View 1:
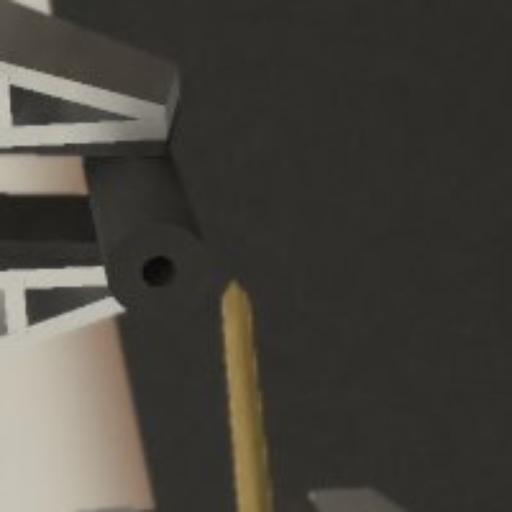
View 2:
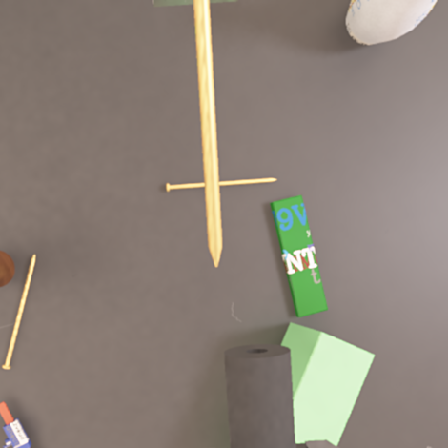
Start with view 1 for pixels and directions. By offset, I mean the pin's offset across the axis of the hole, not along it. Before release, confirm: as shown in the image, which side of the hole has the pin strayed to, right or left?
Right
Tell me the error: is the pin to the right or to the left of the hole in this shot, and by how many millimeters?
To the right, 5.3 millimeters
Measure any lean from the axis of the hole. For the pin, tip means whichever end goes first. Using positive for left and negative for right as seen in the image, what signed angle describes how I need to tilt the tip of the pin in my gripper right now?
7°
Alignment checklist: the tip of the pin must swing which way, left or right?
left
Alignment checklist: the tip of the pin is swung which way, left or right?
right
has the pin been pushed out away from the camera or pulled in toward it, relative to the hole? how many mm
pulled in toward the camera, 3.0 mm
